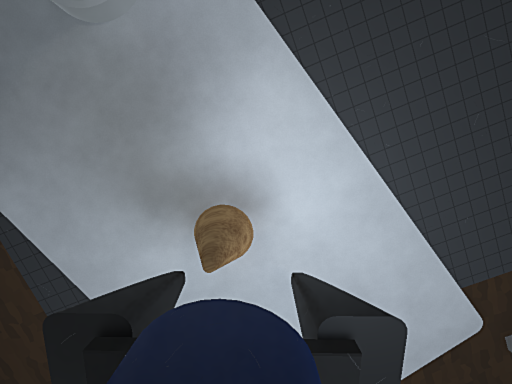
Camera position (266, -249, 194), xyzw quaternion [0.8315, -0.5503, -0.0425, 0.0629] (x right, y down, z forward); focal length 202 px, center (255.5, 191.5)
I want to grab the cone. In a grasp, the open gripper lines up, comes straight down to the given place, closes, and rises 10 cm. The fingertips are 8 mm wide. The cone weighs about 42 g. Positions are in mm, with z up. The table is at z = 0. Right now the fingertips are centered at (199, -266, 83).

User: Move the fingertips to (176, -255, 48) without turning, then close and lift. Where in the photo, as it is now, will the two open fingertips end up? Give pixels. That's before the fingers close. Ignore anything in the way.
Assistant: (177, 272) and (258, 272)

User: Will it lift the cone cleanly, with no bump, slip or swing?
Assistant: No.
